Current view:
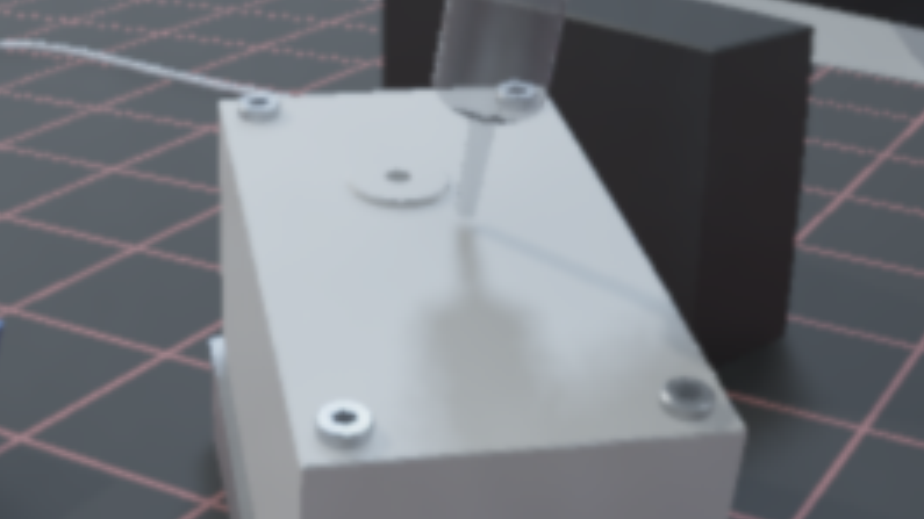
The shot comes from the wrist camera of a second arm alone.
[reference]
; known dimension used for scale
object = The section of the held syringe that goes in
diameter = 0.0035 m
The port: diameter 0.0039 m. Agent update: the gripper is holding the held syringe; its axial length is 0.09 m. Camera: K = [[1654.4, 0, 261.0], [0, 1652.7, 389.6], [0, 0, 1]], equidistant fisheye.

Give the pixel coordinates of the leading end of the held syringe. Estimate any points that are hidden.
[465, 211]
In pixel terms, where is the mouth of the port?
[398, 176]
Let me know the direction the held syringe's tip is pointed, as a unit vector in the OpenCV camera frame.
[-0.07, 0.66, 0.75]
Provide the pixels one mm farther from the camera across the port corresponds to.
3.4
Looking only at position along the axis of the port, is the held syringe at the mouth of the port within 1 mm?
yes
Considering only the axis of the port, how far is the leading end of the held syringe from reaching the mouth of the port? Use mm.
0 mm
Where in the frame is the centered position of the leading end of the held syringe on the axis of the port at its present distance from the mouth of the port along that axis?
[398, 173]
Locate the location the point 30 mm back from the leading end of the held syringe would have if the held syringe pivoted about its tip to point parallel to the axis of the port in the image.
[478, 1]
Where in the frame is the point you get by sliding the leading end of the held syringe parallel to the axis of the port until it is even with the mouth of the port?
[464, 214]
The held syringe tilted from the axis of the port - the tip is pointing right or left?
left
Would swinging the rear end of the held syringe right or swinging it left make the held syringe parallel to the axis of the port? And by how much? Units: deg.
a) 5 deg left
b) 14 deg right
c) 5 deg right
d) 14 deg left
a
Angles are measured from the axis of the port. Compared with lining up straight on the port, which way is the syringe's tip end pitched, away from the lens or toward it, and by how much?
Away from the lens, 12°
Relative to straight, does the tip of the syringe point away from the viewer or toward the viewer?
away
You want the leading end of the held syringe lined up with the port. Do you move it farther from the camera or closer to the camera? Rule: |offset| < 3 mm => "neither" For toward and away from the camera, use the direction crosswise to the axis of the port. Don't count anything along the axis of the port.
farther
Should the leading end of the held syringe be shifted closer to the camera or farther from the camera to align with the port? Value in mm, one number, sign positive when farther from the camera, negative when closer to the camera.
10
